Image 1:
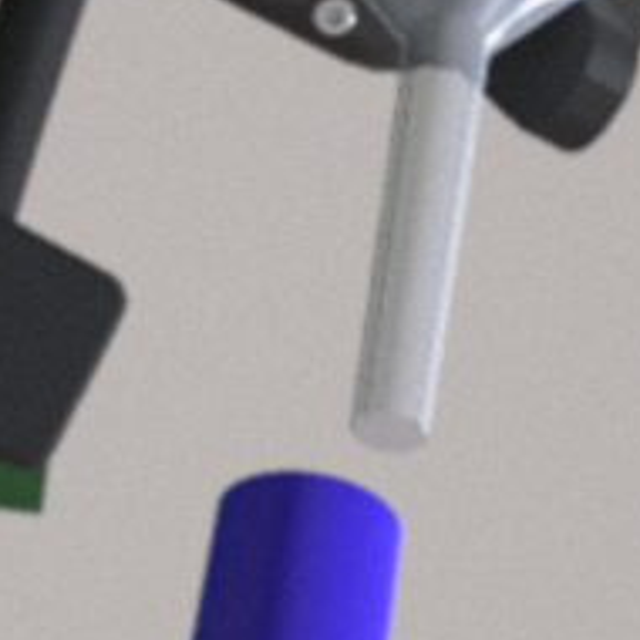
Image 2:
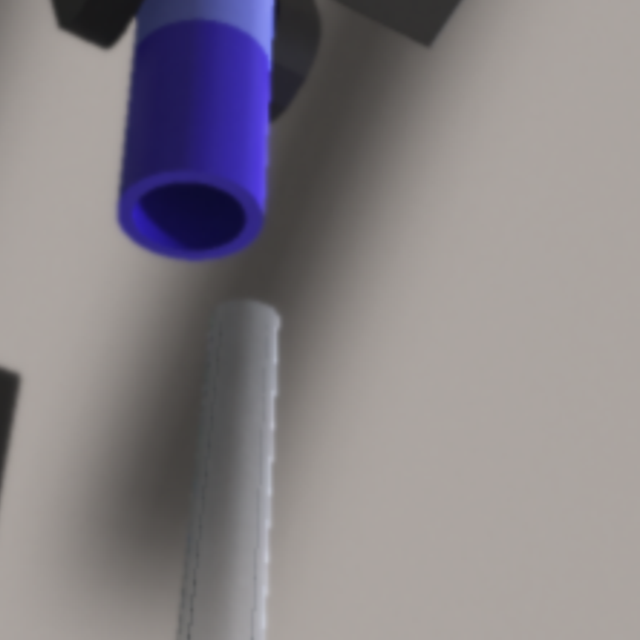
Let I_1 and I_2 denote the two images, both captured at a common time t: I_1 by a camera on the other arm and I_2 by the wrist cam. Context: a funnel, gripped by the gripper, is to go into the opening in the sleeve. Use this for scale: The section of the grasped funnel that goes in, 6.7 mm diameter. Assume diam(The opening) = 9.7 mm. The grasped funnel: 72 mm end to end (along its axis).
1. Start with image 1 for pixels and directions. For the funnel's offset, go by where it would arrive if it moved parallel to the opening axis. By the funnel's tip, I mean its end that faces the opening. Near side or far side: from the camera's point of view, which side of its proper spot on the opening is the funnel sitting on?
Far side
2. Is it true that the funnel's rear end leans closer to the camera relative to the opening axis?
yes
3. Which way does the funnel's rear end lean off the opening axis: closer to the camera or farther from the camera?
closer
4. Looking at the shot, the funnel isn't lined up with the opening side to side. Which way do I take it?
Left
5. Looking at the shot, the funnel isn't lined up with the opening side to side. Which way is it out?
Right
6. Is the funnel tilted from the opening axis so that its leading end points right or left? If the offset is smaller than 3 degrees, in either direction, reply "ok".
ok
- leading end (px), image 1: [388, 432]
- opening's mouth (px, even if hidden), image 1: [308, 522]
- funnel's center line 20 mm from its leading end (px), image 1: [421, 209]
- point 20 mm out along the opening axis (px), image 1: [345, 291]
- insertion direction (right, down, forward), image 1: [-0.17, 0.80, -0.58]
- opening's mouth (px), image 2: [189, 217]
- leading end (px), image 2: [244, 316]
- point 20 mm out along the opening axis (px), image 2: [174, 419]
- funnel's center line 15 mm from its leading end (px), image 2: [232, 482]
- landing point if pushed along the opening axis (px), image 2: [249, 220]
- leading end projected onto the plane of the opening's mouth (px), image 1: [371, 551]
